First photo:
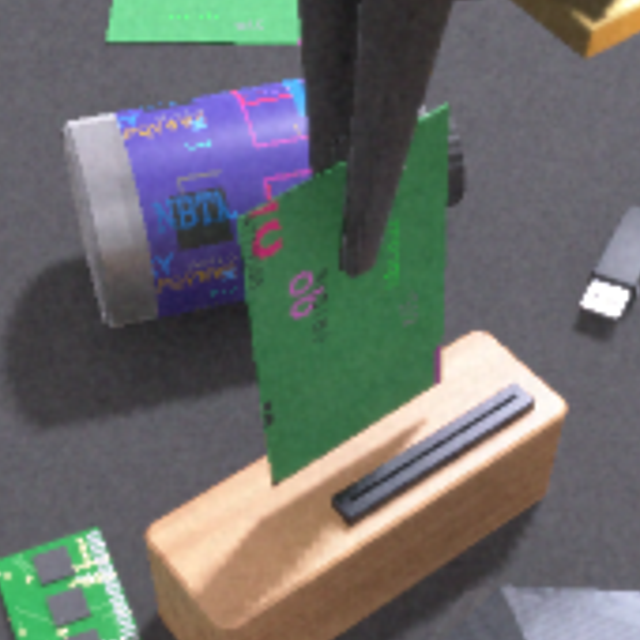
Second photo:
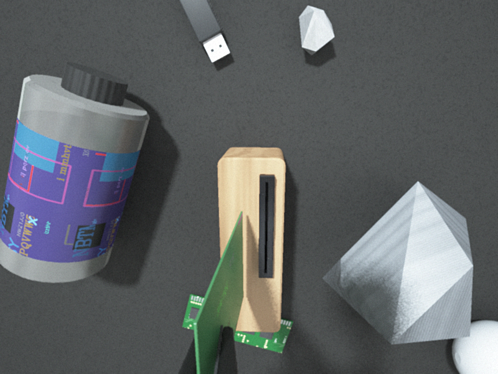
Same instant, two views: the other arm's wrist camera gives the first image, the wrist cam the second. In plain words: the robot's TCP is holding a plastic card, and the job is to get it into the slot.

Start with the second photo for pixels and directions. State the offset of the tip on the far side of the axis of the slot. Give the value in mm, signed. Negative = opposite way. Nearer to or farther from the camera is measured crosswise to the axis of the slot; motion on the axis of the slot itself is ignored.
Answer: 15.9
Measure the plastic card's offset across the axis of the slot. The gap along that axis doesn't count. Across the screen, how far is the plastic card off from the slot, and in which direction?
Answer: 11.6 mm to the left
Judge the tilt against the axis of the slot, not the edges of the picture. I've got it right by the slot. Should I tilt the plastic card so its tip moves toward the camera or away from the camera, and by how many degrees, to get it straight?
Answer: Tip away from the camera, 2°
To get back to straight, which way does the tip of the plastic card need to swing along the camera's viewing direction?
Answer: Away from the camera
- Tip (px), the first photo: [358, 433]
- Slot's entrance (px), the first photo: [436, 446]
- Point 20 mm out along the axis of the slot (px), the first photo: [442, 396]
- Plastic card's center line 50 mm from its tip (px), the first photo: [352, 288]
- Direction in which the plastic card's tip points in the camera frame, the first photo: [0.06, 0.61, 0.79]
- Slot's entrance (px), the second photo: [266, 229]
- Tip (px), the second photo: [242, 255]
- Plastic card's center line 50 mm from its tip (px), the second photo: [224, 316]
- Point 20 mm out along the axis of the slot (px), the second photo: [265, 246]
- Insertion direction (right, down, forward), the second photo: [0.06, -0.28, 0.96]
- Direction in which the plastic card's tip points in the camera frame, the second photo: [0.12, -0.30, 0.95]
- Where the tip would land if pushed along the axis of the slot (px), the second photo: [242, 252]
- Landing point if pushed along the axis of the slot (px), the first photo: [358, 441]
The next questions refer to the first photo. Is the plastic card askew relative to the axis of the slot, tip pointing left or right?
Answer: Right
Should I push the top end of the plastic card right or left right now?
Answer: Right
